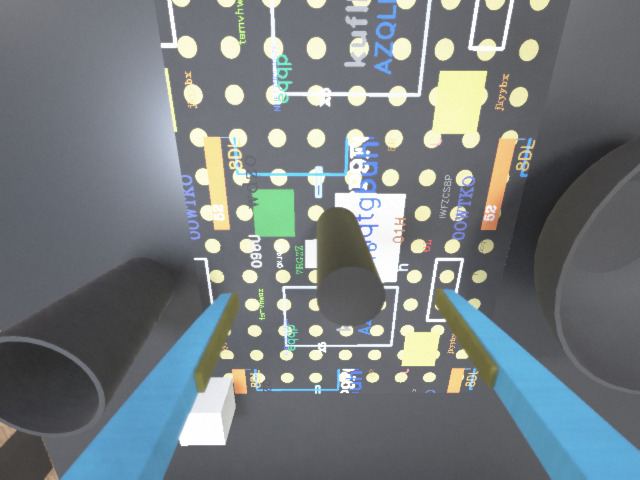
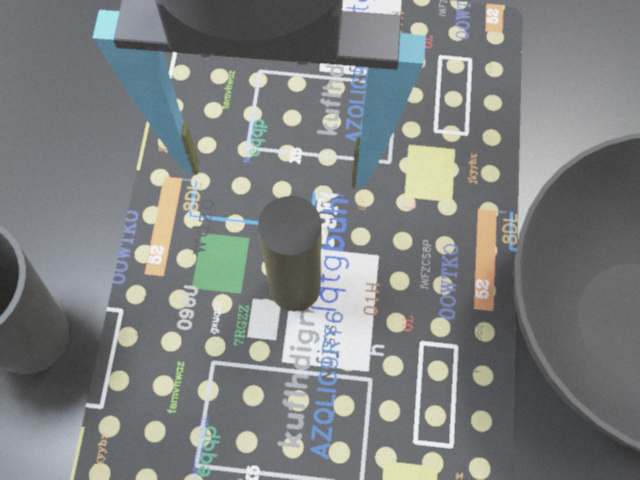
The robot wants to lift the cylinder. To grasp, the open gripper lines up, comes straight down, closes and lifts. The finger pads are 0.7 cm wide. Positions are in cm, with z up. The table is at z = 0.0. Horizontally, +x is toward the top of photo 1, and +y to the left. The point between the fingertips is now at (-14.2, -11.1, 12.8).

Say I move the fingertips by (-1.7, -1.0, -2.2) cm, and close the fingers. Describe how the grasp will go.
The fingers miss it, and close on air.

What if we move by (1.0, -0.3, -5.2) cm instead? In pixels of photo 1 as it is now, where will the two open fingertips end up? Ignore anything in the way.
(265, 229) and (407, 226)
